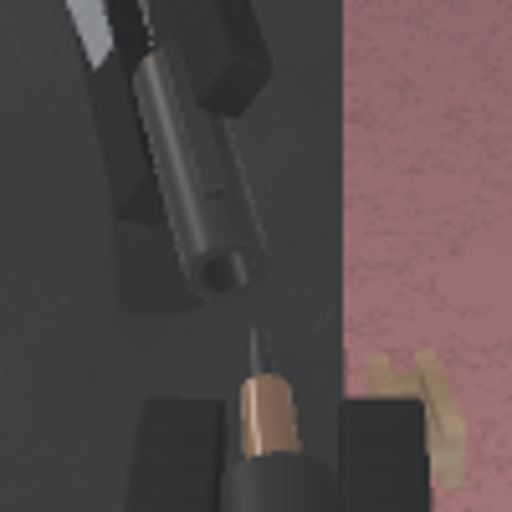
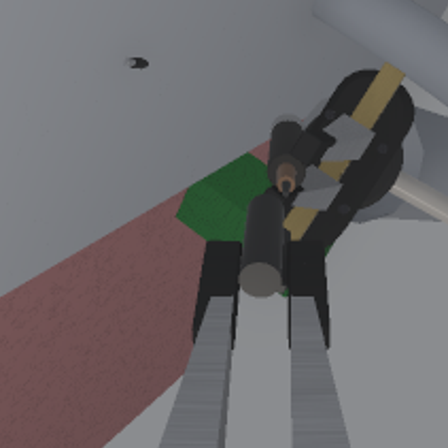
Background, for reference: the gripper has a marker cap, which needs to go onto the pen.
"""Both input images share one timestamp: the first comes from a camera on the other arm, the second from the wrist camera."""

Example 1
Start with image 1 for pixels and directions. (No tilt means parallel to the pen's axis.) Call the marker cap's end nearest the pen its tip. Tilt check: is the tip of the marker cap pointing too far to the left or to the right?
right

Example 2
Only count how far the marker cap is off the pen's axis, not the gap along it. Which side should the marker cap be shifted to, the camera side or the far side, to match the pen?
The camera side, 5 mm.

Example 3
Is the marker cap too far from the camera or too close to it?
Too far from the camera, by 5 mm.

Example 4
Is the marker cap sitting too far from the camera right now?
Yes

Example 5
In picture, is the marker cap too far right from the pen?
No

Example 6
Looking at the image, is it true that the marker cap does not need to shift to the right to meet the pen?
No

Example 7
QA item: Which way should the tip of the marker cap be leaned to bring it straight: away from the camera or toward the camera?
The tip should be leaned 5° toward the camera.

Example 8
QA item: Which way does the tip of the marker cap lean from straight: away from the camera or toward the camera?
The tip leans 5° away from the camera.
